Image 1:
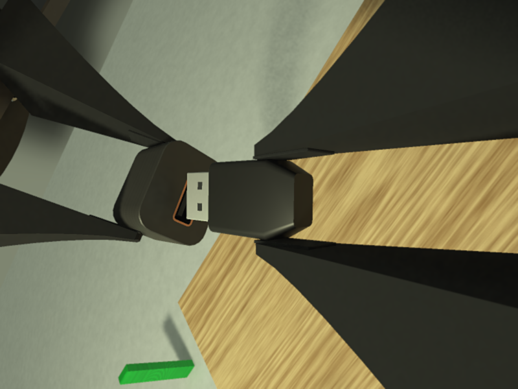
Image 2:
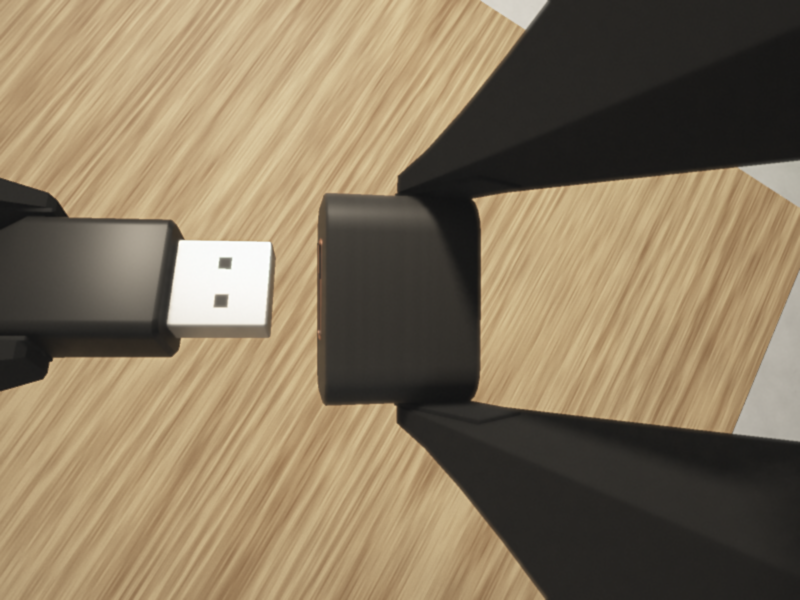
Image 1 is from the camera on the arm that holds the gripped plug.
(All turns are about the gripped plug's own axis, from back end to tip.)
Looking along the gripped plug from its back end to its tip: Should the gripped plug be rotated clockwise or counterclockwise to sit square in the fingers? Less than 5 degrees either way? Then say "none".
none
